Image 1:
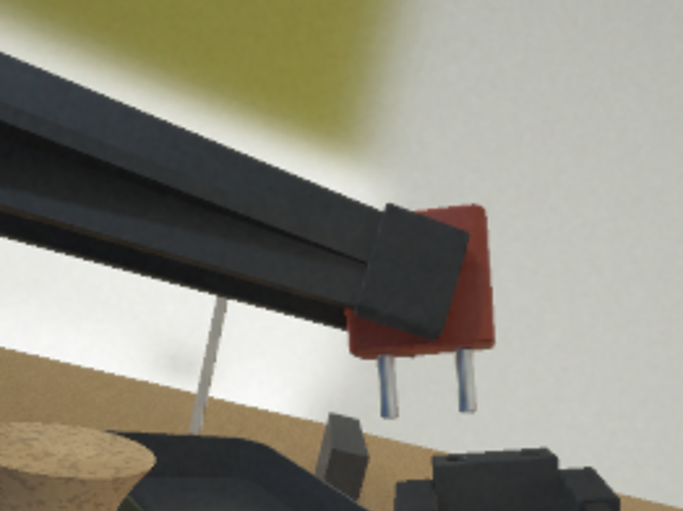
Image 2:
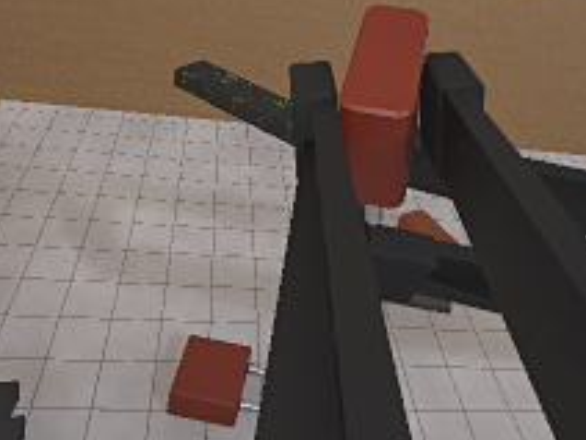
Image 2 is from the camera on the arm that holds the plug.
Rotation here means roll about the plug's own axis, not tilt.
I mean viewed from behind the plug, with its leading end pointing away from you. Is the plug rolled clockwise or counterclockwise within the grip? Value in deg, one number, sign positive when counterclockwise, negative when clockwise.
-18
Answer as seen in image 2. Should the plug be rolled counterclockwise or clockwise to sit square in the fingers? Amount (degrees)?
counterclockwise, 18 degrees
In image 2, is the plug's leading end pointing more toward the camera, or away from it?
away
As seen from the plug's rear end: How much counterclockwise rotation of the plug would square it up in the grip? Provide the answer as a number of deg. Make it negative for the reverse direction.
18
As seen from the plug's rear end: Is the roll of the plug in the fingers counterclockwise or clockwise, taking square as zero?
clockwise
